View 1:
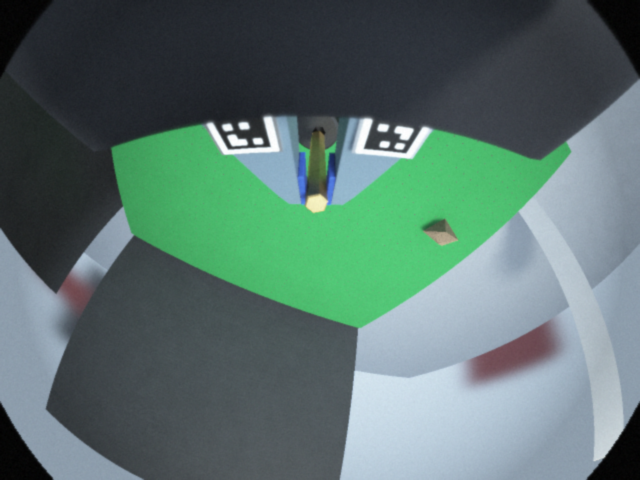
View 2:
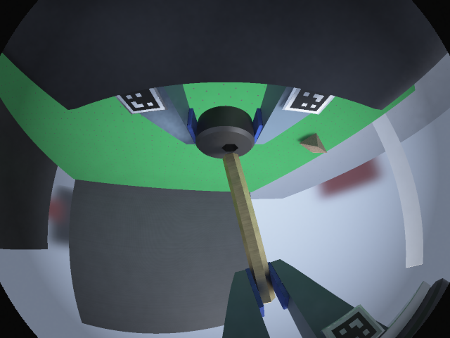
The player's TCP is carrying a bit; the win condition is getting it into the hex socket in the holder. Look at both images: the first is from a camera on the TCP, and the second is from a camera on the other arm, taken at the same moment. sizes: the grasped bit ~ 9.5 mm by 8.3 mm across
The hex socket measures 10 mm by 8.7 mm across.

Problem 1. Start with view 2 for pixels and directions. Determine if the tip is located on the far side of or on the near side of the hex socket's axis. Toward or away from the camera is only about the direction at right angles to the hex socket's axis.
far side
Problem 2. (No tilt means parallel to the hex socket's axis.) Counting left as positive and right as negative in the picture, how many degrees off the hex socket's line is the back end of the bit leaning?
-13°
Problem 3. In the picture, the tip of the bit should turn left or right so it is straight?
right
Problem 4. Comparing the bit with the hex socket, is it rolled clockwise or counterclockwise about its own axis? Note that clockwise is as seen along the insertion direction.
counterclockwise
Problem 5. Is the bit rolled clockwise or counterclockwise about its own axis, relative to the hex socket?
counterclockwise
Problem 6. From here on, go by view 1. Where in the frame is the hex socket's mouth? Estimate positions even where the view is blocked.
[319, 132]
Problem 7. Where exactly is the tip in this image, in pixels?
[317, 136]
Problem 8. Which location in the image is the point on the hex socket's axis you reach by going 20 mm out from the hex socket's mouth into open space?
[312, 140]
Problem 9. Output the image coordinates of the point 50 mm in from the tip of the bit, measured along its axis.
[316, 166]
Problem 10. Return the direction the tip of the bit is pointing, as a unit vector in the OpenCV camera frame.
[0.00, -0.71, 0.71]
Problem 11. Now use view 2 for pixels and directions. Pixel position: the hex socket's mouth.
[230, 147]
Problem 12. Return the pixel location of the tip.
[230, 156]
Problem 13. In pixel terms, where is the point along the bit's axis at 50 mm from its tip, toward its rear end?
[252, 243]
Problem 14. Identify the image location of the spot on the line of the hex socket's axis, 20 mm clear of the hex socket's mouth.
[230, 180]
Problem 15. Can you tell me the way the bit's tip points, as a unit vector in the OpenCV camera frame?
[-0.22, -0.90, 0.38]
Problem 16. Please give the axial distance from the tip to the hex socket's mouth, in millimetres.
4.2 mm
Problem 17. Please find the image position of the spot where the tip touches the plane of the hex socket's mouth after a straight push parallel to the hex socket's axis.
[229, 149]
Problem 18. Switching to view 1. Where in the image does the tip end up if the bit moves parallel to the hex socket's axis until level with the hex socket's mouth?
[318, 134]
